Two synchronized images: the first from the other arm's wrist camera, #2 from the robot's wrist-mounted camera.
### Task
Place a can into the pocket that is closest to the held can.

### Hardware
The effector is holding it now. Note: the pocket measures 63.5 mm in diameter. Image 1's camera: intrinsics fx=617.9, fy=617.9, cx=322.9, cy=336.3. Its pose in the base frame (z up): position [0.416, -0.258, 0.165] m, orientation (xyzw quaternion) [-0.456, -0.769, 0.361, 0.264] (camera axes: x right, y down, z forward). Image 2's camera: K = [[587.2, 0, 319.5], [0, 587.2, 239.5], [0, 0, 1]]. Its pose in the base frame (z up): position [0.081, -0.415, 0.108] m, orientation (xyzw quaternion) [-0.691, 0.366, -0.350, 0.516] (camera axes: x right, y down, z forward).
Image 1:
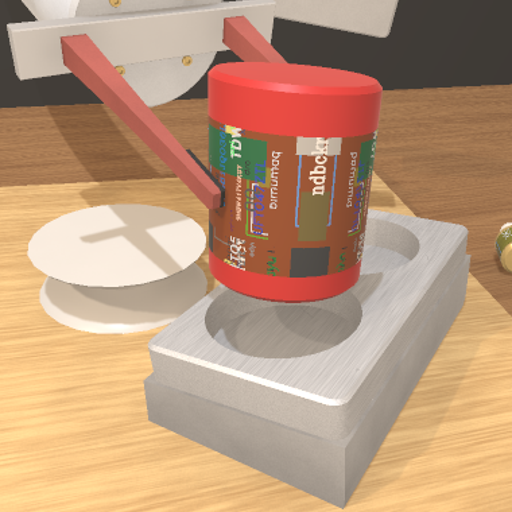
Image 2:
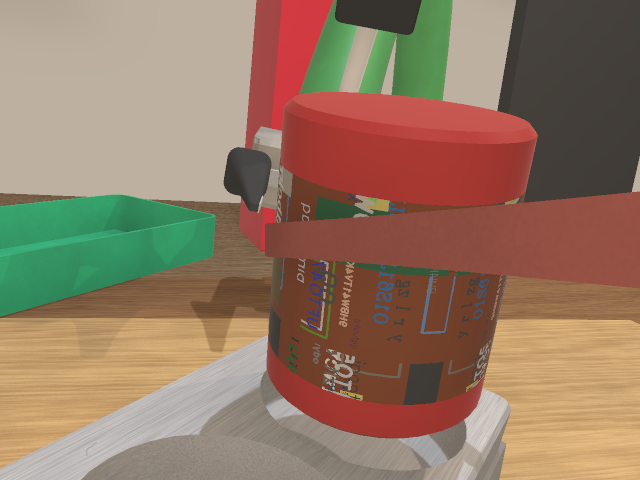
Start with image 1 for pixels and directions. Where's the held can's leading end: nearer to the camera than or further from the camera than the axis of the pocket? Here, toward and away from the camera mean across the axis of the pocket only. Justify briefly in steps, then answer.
Image 1: leading end at (284, 271), pocket at (283, 312)
Image 2: leading end at (371, 372), pocket at (363, 400)
Let g be the gap along the axis, d the offset away from image 1's camera, and s the offset to the right in image 1
s ≈ 1.4 mm
In image 1 it looks 16.3 mm out along the axis: 0.85 g + 0.53 d = 16.3
In image 2 it looks 8.0 mm out along the axis: 0.87 g - 0.48 d - 0.11 s = 8.0
Solving: g = 14.0 mm, d = 8.3 mm
Answer: further

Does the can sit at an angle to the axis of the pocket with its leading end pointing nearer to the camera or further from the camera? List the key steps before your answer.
If it were straight, the can would be seen about 62° from end-on
It's seen about 66° from end-on
Its rear end leans 66 - 62 = 4° further from the camera, so its leading end points nearer to the camera
Answer: nearer

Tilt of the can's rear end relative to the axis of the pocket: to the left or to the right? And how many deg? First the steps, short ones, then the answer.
Leading end at (284, 271)
50 mm back along its center line: (292, 144)
If it were straight, that would be at (277, 147)
The difference has a component of 15.2 px to the right
At about 2.78 px/mm, that's 15.2 / 2.78 = 5.5 mm
Its rear end leans asin(5.5 / 50) = 6° that way, so its leading end points to the left
Answer: right, 6 degrees
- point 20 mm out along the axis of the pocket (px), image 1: (281, 268)
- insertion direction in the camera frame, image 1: [0.02, 0.83, 0.56]
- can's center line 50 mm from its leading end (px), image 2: (395, 204)
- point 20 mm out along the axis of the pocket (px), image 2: (377, 341)
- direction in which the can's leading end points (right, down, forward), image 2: [-0.09, 0.93, 0.35]
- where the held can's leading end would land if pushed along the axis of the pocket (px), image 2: (361, 415)
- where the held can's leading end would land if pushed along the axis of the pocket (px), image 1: (286, 301)

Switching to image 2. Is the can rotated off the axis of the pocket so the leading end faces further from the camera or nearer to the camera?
further

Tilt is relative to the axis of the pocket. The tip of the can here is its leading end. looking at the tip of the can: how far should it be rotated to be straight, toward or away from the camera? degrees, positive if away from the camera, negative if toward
-6°
